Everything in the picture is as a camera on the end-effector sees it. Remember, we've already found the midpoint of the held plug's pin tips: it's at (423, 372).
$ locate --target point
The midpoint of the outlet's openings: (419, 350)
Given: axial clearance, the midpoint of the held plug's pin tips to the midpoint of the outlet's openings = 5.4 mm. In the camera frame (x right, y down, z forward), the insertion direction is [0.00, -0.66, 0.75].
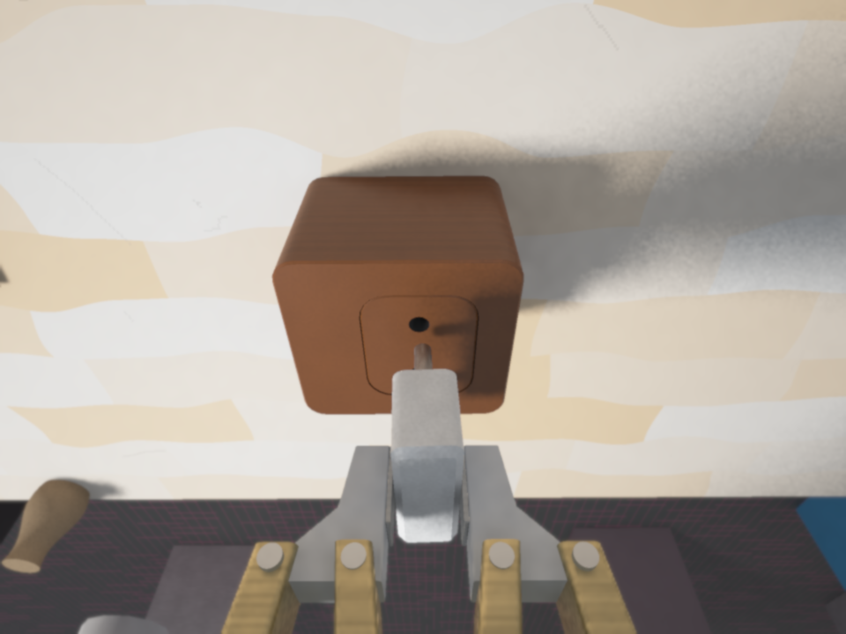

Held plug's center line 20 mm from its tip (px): (425, 434)
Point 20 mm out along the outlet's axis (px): (419, 407)
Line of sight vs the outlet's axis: 45 deg
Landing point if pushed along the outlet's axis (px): (423, 358)
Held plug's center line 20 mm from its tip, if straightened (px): (422, 433)
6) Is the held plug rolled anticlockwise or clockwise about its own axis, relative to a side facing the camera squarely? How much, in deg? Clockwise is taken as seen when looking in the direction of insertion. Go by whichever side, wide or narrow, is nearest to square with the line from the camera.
1 deg clockwise
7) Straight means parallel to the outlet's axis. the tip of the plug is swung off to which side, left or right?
left
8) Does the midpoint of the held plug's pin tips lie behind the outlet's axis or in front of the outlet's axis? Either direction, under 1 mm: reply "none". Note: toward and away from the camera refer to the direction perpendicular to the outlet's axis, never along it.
Behind
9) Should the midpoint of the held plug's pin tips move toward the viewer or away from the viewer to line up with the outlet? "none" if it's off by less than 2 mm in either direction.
Toward
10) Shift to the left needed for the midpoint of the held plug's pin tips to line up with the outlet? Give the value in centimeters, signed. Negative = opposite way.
0.1
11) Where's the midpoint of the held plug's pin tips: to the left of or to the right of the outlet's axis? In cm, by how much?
0.1 cm right
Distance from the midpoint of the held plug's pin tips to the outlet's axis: 0.3 cm
